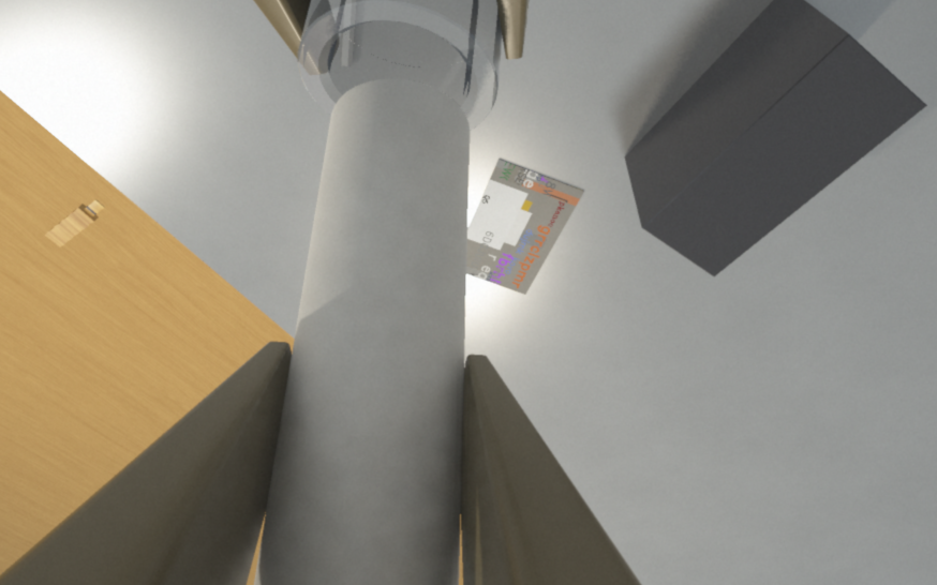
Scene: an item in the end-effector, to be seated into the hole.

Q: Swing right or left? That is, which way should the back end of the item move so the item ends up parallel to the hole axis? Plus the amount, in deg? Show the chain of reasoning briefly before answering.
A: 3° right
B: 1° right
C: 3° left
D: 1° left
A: Tip at (400, 131)
50 mm back along its center line: (381, 339)
If it were straight, that would be at (366, 344)
The difference has a component of 13.3 px right
At about 5.4 px/mm, that's 13.3 / 5.4 = 2.5 mm
Its back end leans asin(2.5 / 50) = 3° that way, so its tip points left
=> C

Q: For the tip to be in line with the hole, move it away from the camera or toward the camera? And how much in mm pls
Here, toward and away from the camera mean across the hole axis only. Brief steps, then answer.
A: Tip at (400, 131), hole at (398, 83)
Gap along the axis ≈ 7.4 mm
Pushed straight in, it lands at (405, 104)
Its miss has a component of 19.1 px away from the camera
Scale that way ≈ 3.01 px/mm
Offset = 19.1 / 3.01 = 6.3 mm
=> Toward, 6.3 mm

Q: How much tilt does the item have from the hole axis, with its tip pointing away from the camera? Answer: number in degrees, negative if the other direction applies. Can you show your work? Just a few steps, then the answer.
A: If it were straight, the item would be seen about 53° from end-on
It's seen about 49° from end-on
Its back end leans 53 - 49 = 4° toward the camera, so its tip points away from the camera
=> 4

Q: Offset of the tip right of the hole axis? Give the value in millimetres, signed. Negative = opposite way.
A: 2.2
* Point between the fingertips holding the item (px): (377, 383)
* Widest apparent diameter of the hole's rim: 146 px
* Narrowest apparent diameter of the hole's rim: 98 px
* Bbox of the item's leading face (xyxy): [330, 78, 469, 174]
